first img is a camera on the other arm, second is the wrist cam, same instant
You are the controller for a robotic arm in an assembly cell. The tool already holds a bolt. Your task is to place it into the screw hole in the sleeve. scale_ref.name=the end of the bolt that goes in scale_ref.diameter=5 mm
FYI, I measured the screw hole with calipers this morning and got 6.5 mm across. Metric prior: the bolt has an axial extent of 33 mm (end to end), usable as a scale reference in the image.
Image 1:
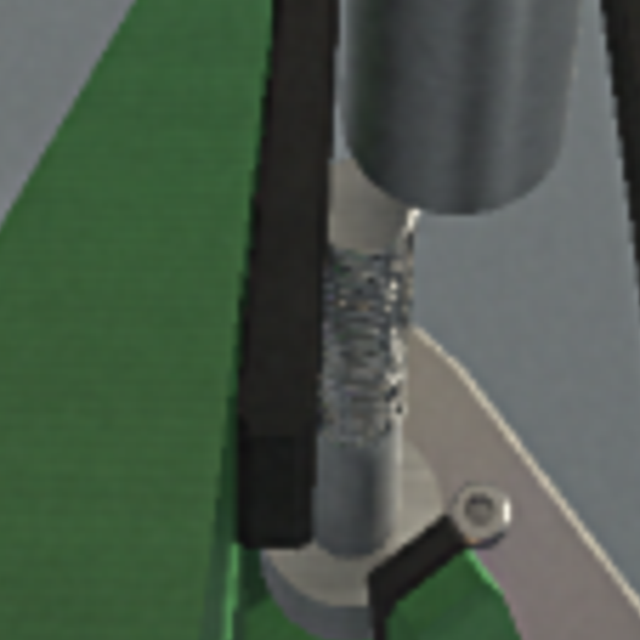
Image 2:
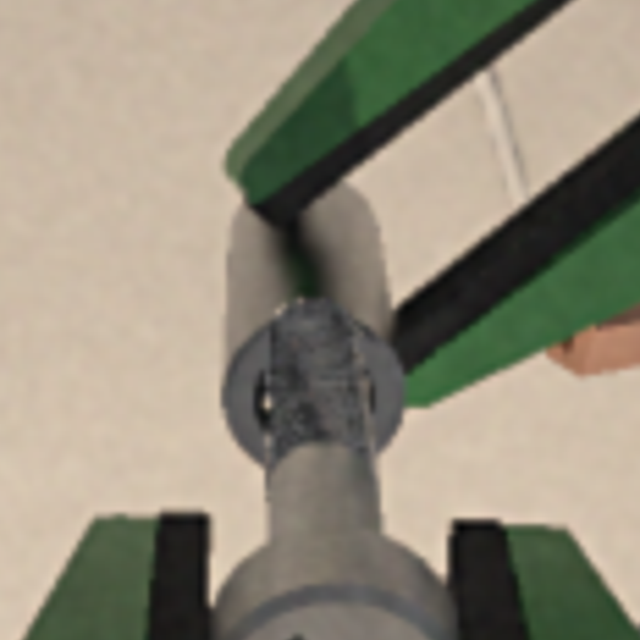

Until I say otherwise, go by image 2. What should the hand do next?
Shift the bolt 0.47 cm away from the camera. Then push it straight in.
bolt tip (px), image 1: [361, 203]
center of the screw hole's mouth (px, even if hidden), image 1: [453, 118]
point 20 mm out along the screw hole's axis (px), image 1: [434, 353]
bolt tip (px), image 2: [313, 339]
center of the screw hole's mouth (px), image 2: [314, 400]
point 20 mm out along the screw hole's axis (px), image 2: [326, 593]
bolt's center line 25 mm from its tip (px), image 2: [329, 589]
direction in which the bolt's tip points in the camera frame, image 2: [-0.01, -0.28, 0.96]
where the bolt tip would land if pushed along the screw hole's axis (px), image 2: [311, 318]
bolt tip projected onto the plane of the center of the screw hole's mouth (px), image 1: [362, 167]
